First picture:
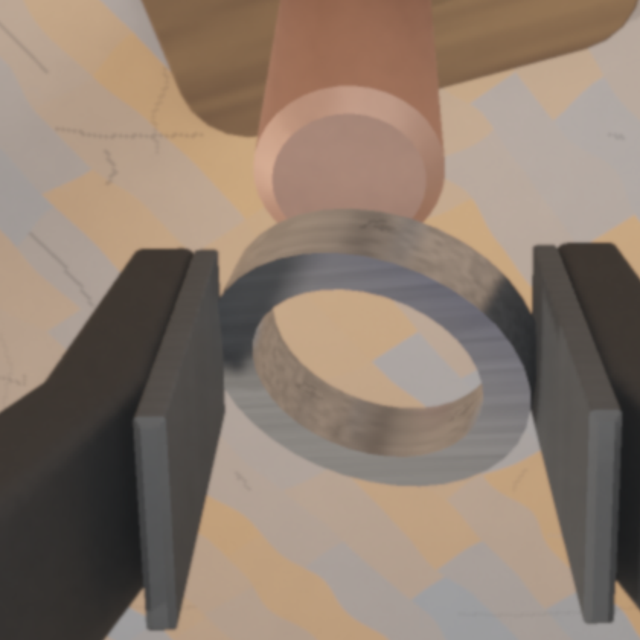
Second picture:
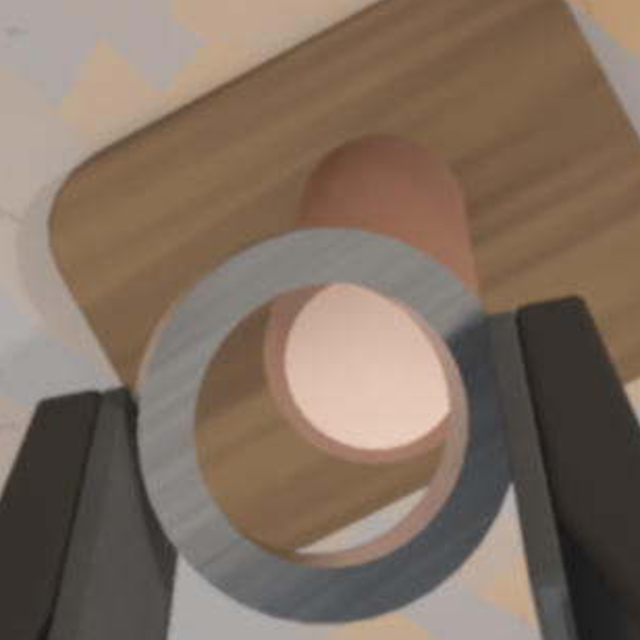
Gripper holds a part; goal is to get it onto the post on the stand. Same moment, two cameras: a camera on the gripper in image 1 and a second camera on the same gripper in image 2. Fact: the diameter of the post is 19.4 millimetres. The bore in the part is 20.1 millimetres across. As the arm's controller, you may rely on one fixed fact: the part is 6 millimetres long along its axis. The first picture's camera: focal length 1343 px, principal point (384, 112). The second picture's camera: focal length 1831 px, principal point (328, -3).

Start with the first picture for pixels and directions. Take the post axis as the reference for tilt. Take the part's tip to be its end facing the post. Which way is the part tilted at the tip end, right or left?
Right
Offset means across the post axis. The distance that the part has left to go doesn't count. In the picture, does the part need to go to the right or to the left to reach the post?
It needs to go to the left.
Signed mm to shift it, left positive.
3.4 mm
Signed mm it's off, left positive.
-3.4 mm
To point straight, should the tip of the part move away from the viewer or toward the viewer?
away
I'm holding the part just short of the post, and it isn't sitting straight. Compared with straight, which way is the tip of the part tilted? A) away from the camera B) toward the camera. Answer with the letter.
B
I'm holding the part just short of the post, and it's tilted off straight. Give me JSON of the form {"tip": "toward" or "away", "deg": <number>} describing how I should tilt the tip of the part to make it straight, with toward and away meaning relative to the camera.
{"tip": "away", "deg": 10}
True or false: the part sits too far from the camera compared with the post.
True
